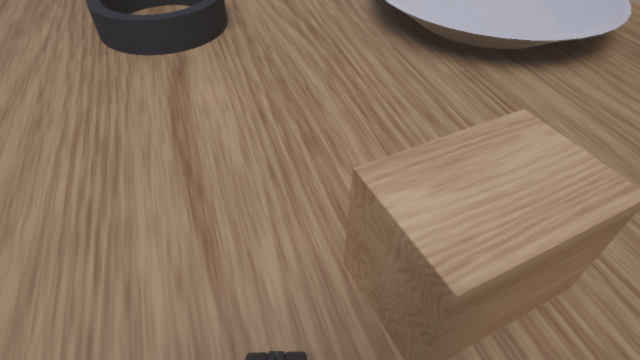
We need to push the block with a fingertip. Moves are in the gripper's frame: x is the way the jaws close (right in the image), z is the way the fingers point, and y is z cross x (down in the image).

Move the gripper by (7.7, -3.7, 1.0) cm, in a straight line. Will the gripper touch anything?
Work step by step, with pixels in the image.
Path of the gripper's tip: (276, 359) to (507, 234)
Height above the table: 0.5 cm to 2.8 cm
After 3.1 cm, a finger hits the block at (392, 307).
Answer: Yes.
